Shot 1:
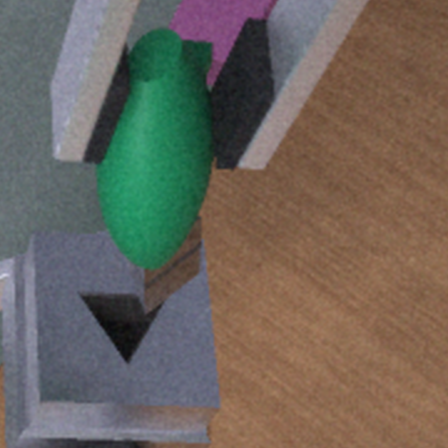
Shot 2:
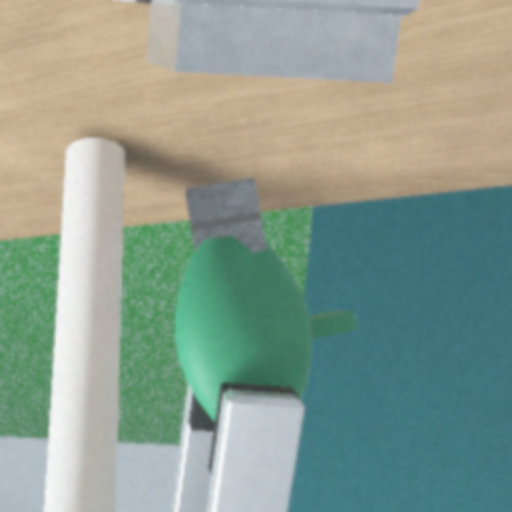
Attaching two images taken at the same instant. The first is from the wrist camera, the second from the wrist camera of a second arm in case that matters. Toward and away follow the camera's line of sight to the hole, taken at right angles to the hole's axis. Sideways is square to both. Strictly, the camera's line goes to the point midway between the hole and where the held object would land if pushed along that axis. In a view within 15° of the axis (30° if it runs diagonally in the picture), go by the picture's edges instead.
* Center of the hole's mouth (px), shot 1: (124, 317)
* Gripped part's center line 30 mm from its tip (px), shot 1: (155, 112)
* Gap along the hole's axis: 17 mm
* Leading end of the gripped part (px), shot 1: (156, 284)
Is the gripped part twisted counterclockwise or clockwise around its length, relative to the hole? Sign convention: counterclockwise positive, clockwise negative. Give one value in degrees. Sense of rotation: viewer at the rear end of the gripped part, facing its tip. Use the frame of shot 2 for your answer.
-20
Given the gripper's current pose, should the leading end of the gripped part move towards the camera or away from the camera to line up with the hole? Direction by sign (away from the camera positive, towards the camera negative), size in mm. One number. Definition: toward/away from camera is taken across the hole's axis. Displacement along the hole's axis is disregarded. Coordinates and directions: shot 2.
1
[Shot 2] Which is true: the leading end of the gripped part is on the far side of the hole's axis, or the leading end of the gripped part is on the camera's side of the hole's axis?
Camera's side
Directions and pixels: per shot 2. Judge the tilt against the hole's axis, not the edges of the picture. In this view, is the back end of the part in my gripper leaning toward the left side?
No
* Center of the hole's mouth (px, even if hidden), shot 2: (258, 71)
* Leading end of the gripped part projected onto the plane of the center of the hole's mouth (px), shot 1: (126, 342)
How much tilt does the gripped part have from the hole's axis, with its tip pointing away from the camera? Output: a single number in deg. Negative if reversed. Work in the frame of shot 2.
11
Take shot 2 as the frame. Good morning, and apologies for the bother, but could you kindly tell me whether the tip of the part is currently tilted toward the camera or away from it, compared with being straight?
Away
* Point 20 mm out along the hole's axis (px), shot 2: (244, 204)
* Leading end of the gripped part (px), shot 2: (218, 184)
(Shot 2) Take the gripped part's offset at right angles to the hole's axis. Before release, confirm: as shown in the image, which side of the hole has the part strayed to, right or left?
Left
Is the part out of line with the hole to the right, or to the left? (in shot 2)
left
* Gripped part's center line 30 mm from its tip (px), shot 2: (252, 379)
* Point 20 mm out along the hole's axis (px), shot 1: (159, 246)
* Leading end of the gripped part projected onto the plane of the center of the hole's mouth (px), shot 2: (229, 69)
